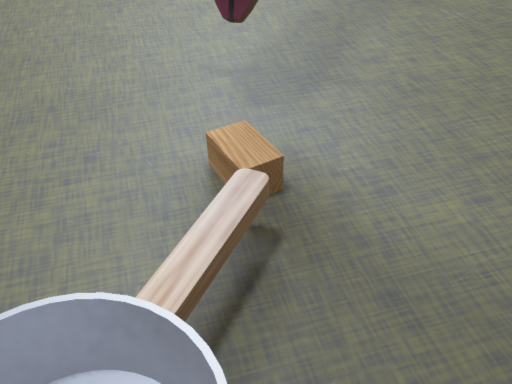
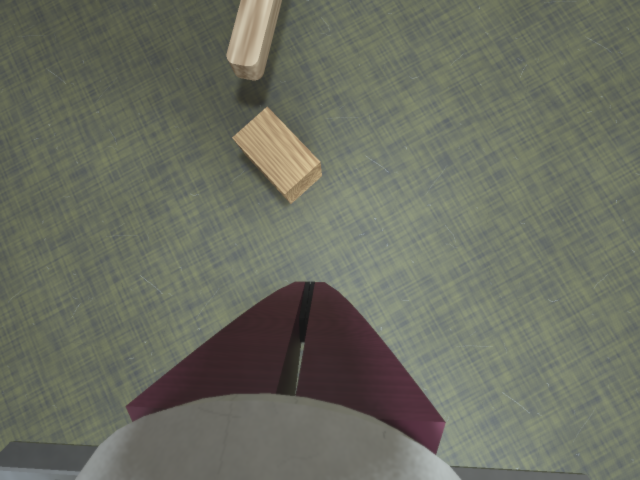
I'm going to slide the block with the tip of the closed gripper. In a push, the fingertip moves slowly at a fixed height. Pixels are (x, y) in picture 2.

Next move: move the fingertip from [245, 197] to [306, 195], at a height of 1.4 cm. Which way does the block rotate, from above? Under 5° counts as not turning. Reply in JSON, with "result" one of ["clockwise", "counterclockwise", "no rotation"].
{"result": "counterclockwise"}
